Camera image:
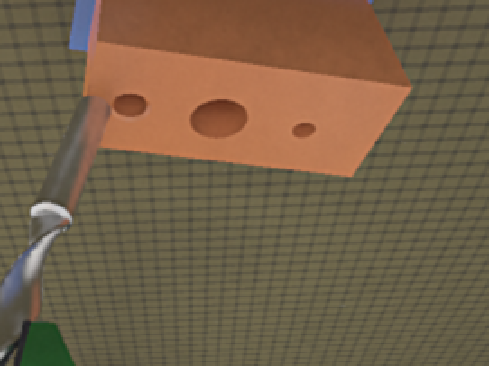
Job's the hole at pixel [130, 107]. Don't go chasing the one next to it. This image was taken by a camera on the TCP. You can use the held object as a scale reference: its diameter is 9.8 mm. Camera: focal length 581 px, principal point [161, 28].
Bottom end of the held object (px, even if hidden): [95, 106]
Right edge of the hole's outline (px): [147, 108]
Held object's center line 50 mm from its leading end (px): [35, 258]
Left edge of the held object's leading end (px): [81, 104]
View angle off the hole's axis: 47.1°
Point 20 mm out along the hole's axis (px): [128, 164]
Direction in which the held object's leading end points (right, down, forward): [0.16, -0.53, 0.83]
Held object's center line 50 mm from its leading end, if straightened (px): [80, 276]
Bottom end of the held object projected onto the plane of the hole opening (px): [95, 101]

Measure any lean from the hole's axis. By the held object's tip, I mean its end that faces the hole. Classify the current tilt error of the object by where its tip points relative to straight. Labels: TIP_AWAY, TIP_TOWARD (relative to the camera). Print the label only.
TIP_AWAY

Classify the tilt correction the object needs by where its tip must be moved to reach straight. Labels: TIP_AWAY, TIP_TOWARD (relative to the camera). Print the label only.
TIP_TOWARD

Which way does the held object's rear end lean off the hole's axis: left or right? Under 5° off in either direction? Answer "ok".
Left

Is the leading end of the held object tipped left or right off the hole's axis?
Right

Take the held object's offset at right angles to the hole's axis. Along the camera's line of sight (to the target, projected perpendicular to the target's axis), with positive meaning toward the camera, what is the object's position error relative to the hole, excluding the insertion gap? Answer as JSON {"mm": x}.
{"mm": 2.2}

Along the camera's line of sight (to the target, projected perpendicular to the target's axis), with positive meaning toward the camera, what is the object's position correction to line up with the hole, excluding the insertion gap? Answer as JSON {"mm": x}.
{"mm": -2.2}
